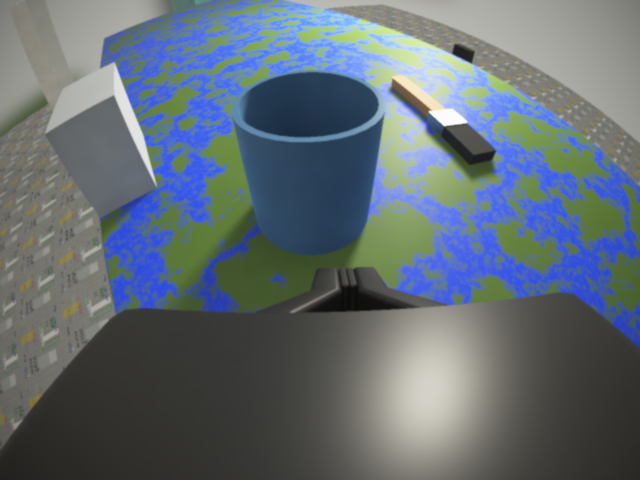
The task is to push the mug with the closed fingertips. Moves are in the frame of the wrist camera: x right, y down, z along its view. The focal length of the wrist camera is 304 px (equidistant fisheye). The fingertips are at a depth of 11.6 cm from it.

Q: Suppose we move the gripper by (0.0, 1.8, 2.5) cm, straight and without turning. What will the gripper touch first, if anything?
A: Nothing

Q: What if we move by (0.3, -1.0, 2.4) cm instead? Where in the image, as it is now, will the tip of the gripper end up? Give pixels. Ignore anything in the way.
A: (346, 264)

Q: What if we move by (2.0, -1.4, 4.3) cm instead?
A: (376, 253)

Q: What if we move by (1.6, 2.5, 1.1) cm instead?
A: (378, 345)

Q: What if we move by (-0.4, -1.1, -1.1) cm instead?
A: (335, 270)

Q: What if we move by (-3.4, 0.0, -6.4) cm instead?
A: (193, 350)

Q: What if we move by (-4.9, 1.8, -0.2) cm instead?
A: (223, 337)

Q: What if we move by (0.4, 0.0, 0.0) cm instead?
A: (354, 294)
